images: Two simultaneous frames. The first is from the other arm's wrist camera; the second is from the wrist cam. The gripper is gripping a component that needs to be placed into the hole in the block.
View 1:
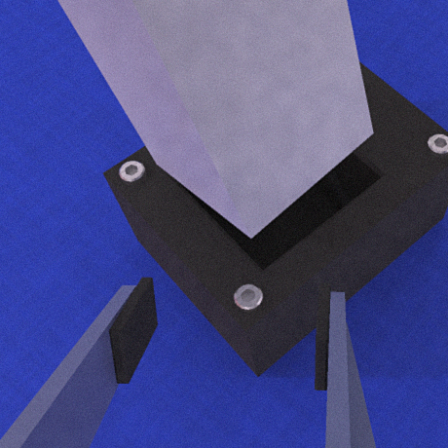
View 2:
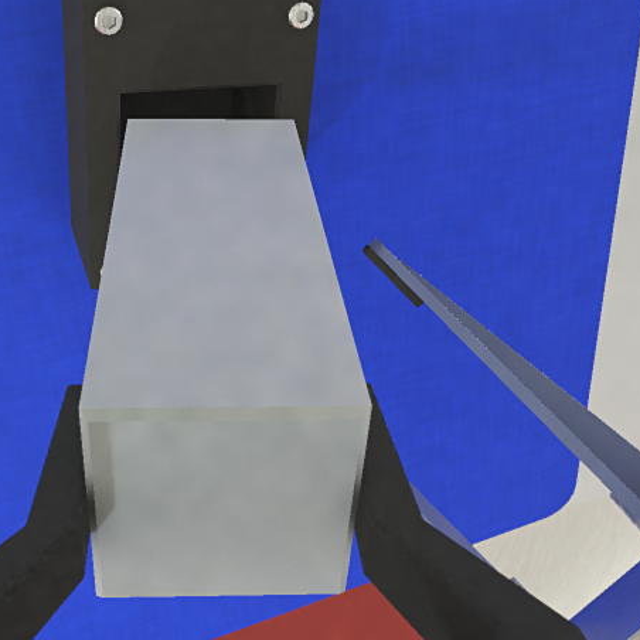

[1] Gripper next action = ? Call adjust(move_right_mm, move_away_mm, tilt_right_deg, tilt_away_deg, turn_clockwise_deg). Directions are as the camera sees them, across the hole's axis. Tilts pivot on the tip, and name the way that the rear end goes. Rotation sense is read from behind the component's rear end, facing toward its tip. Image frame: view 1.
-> adjust(1.9, 1.4, 12, -11, 2)
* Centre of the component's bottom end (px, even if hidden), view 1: (263, 152)
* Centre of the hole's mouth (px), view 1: (272, 170)
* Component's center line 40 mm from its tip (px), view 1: (202, 3)
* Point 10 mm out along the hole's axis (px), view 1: (270, 146)
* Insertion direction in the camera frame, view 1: [-0.02, 0.48, 0.88]
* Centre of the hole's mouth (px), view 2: (199, 165)
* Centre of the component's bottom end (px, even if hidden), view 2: (210, 189)
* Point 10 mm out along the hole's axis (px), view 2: (210, 181)
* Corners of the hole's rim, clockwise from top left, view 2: (120, 94), (278, 86), (267, 227), (122, 243)
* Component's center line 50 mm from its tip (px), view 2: (215, 315)
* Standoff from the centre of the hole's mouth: 9.6 mm
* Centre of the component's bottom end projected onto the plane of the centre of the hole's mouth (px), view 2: (199, 174)
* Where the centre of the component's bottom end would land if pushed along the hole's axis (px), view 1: (265, 175)
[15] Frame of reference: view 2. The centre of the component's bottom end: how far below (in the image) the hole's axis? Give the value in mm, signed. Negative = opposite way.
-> 2.3
